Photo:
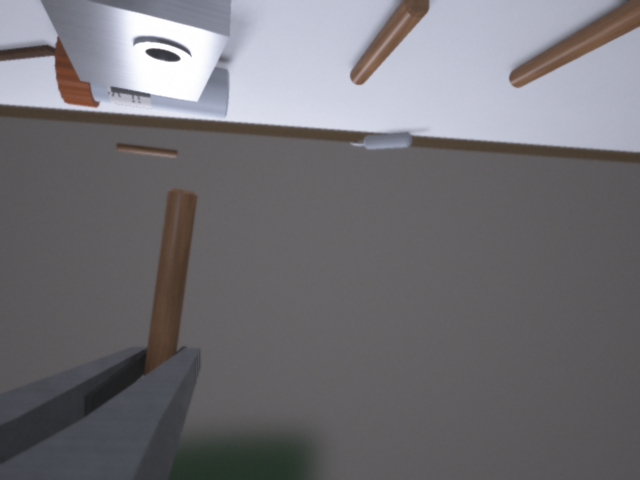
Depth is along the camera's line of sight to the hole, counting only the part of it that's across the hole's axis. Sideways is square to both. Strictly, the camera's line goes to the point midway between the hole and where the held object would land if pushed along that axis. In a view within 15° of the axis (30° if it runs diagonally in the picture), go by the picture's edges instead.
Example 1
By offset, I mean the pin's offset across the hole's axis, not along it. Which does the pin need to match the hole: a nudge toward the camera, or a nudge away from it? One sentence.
It needs a nudge away from the camera.

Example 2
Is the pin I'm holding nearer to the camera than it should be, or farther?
It's nearer than it should be.

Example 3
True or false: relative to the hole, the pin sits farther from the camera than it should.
False

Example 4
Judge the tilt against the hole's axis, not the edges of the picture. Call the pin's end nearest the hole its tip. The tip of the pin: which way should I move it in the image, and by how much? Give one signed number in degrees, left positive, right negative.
5°

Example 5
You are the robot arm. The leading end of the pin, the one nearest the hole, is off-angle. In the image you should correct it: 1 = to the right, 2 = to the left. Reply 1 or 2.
2

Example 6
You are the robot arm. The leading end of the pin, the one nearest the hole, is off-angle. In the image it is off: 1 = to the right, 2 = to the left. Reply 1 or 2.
1

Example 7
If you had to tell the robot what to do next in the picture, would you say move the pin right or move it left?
I'd say move it left.
